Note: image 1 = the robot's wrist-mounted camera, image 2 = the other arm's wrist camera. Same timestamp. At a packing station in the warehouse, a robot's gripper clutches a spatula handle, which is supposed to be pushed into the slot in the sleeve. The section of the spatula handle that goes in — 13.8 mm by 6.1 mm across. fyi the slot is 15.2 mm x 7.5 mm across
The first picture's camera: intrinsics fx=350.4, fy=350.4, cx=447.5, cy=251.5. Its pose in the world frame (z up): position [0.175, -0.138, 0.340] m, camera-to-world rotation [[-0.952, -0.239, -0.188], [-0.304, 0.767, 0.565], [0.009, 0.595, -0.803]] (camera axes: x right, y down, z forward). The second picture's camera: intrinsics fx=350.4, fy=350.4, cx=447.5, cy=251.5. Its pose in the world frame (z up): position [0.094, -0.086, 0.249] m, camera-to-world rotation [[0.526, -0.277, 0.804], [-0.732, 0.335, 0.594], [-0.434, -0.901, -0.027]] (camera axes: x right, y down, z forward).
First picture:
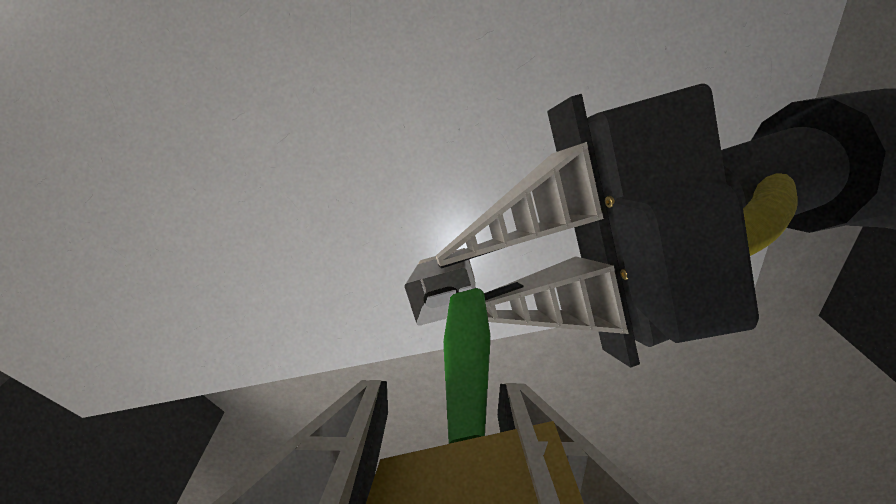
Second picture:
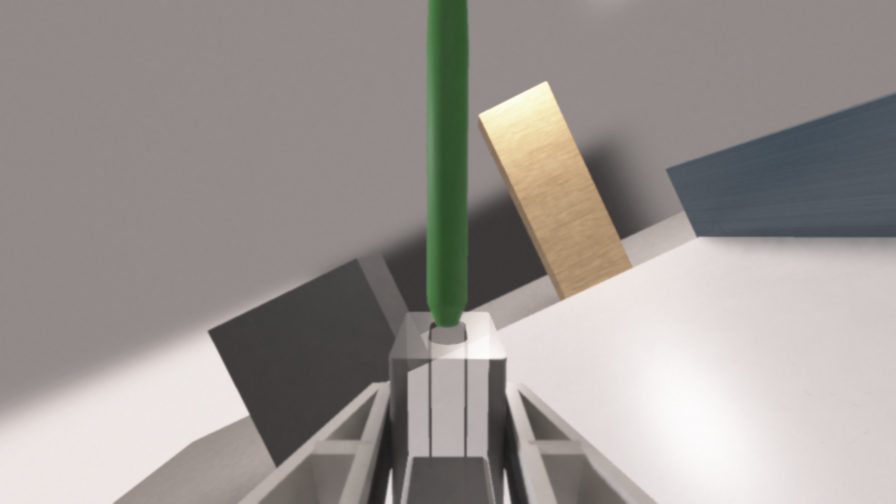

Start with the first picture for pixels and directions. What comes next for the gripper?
Move the spatula handle 0.0104 m left and 0.0042 m farther from the camera. Then slide it straight in.
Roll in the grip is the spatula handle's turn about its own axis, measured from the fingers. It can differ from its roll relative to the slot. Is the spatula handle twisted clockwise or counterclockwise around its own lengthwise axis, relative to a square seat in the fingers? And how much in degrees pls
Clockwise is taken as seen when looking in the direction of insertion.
Counterclockwise, 18 degrees
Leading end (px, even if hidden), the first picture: (466, 294)
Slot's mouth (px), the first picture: (441, 297)
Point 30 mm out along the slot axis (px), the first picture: (434, 325)
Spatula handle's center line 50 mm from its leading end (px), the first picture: (466, 353)
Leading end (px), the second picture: (447, 319)
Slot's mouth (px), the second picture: (447, 330)
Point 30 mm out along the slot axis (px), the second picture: (447, 177)
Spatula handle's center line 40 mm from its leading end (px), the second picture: (447, 66)
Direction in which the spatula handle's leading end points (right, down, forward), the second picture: [0.00, 0.99, 0.11]
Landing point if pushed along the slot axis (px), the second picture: (447, 352)
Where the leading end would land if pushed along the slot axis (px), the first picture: (466, 290)
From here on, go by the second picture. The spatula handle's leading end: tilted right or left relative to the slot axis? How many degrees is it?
0 degrees
